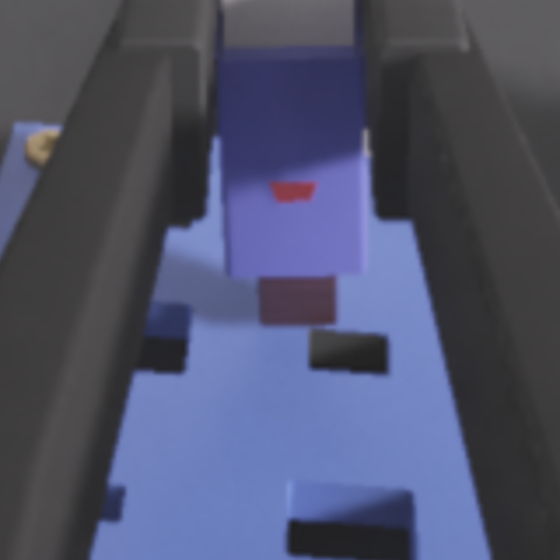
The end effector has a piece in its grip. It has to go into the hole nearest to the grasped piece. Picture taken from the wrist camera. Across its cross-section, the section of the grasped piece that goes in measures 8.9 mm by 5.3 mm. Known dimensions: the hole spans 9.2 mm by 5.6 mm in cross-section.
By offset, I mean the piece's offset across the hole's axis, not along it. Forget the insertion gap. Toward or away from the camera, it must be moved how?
Toward the camera
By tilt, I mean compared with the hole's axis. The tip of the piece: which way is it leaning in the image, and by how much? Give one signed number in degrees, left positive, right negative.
-5°
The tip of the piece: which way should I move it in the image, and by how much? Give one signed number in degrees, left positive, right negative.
5°
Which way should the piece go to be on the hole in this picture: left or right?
right
